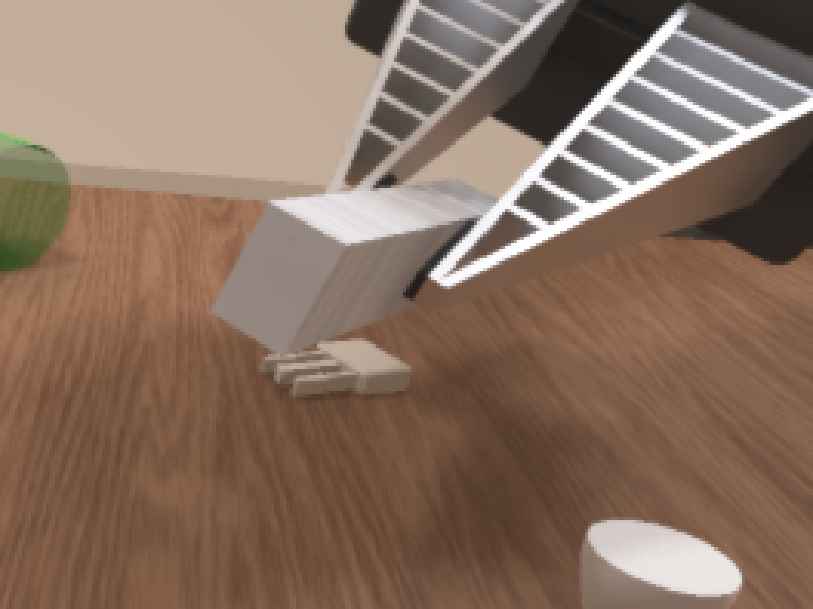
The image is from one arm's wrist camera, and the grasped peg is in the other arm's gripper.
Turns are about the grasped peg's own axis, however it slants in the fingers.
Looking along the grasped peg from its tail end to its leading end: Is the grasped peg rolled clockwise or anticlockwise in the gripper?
Clockwise
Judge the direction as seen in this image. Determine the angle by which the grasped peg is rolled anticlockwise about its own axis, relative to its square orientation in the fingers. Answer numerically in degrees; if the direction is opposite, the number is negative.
4
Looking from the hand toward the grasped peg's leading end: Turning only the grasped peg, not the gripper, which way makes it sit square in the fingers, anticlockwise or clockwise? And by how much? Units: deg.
4° anticlockwise
